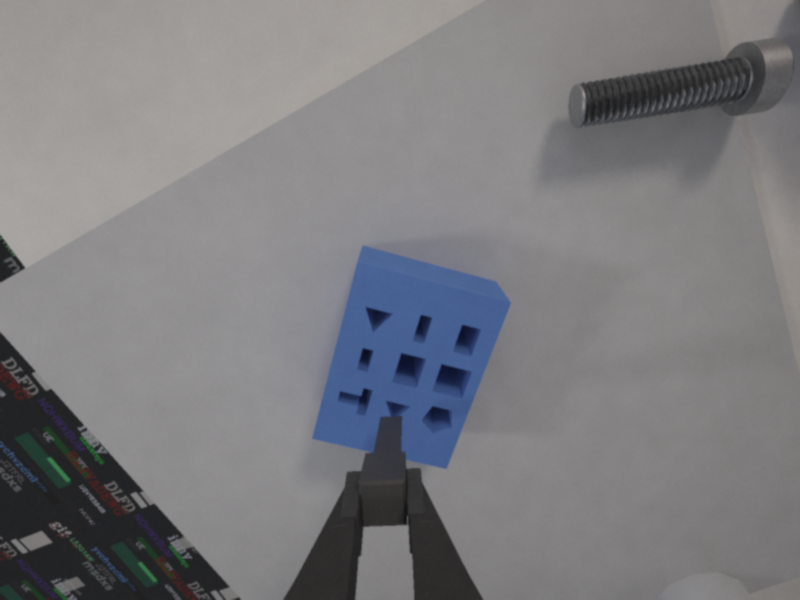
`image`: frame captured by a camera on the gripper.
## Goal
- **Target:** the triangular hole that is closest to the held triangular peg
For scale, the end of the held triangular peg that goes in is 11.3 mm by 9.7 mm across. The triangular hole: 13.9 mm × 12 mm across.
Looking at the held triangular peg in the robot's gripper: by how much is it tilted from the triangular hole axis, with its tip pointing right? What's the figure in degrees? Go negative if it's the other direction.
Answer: 1
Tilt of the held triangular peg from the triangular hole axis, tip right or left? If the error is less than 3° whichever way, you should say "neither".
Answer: neither
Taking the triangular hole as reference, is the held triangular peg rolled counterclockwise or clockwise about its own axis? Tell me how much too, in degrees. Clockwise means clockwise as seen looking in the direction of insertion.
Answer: 18° counterclockwise
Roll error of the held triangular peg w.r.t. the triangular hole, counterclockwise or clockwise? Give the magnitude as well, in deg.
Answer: 18° counterclockwise
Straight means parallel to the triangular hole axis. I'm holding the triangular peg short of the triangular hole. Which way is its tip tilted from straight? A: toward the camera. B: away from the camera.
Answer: B
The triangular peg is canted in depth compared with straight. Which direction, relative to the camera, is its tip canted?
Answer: Away from the camera
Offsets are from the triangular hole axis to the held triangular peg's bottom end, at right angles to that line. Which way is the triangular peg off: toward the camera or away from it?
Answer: Toward the camera, 1.4 mm.
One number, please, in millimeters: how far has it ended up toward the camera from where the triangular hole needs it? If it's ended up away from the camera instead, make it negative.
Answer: +1.4 mm
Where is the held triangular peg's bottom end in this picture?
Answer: (391, 422)
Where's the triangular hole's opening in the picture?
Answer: (396, 409)
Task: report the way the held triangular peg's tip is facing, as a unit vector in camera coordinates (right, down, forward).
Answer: [0.01, -0.04, 1.00]
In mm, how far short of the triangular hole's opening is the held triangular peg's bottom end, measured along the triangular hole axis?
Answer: 13.6 mm
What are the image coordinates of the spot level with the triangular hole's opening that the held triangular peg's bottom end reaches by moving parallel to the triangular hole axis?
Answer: (391, 407)
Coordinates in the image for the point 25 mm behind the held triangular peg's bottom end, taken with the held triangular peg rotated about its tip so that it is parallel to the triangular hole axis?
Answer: (391, 455)
